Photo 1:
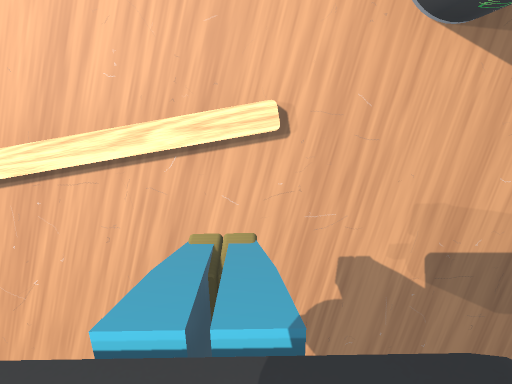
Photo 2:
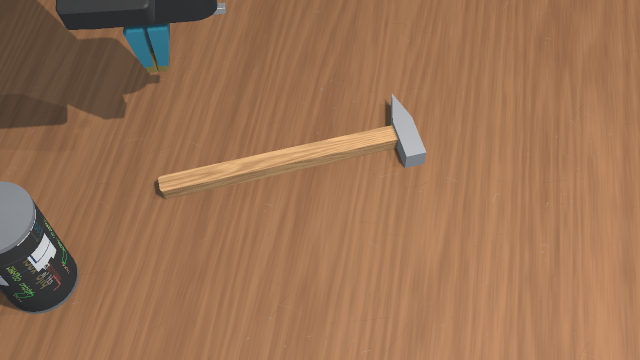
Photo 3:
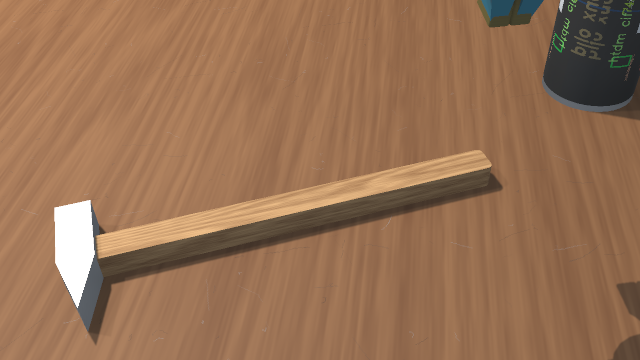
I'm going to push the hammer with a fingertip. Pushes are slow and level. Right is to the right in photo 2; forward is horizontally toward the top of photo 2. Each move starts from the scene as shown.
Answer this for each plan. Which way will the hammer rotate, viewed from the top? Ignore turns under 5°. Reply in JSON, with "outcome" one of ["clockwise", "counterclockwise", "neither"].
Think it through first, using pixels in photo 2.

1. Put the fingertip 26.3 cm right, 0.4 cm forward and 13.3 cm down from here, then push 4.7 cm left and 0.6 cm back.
Center of mass: [384, 139]
Path: [440, 146] to [394, 150]
Looking along the push, its line passes 1.4 cm left of the center of mass.
Pushing on the left turns it clockwise.
Answer: {"outcome": "clockwise"}

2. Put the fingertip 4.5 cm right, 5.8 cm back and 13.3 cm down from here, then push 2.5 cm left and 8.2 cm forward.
Center of mass: [384, 139]
Path: [224, 199] to [206, 132]
Looking along the push, its line passes 17.4 cm left of the center of mass.
Pushing on the left turns it clockwise.
Answer: {"outcome": "clockwise"}
